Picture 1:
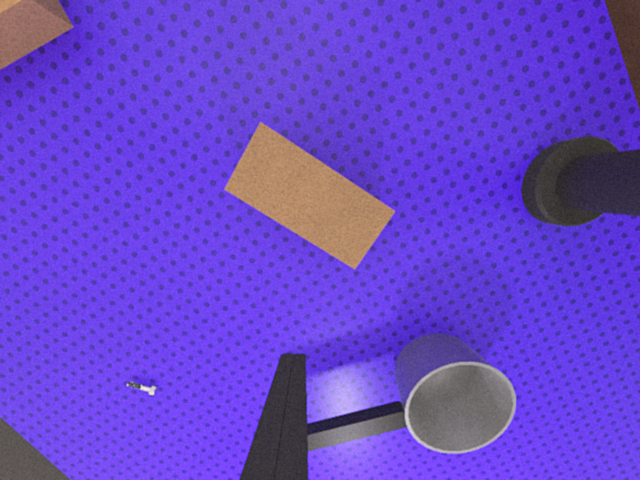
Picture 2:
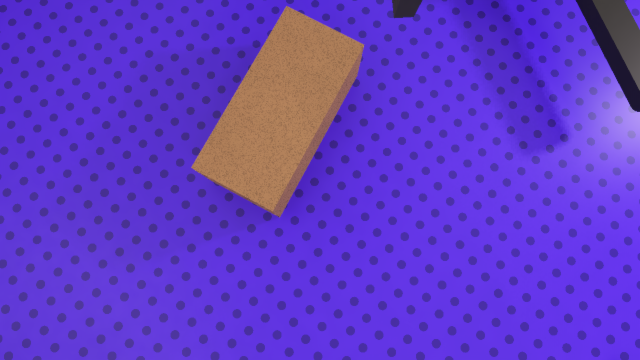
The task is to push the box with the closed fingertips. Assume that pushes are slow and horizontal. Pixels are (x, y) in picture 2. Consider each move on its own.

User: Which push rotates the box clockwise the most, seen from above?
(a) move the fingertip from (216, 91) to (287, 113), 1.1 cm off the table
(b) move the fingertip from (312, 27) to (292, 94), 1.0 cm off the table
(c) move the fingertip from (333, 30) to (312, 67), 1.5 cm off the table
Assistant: (a)

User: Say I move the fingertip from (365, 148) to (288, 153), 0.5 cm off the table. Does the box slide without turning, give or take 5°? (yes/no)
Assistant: no

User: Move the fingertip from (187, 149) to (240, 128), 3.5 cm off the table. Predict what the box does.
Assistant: It slides, and turns counterclockwise by about 10° (seen from above).

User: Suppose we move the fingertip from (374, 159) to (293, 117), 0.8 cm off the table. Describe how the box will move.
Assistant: It slides, and turns counterclockwise by about 20° (seen from above).

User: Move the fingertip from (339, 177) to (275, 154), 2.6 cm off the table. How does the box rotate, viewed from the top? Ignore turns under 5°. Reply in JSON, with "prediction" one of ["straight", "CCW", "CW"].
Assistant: {"prediction": "CW"}

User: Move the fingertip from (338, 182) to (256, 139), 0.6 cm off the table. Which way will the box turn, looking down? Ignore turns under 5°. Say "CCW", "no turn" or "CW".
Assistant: CW

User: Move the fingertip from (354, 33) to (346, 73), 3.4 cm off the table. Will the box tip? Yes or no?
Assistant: No

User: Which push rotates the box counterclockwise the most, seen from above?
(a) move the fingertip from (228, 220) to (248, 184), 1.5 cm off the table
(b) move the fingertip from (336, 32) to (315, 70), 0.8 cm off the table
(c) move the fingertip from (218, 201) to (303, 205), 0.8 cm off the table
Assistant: (c)
